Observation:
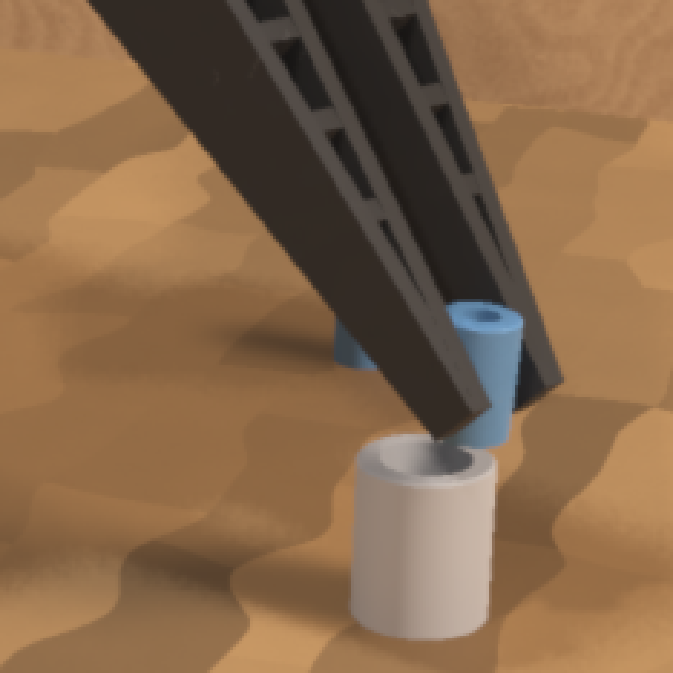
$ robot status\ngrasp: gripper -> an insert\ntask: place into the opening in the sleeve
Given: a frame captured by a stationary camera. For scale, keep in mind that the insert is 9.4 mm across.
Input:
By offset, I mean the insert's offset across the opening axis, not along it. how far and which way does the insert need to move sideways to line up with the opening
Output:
5 mm left
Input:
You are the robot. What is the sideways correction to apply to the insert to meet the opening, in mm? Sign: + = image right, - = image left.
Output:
-5 mm
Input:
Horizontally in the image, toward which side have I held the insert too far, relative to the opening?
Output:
The right.
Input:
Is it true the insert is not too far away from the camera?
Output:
Yes
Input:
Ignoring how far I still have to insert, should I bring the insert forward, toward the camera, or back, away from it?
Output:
I should bring it back.
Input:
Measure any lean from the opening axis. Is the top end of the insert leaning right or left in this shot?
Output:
Right.
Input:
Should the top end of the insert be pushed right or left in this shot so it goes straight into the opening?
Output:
Left.
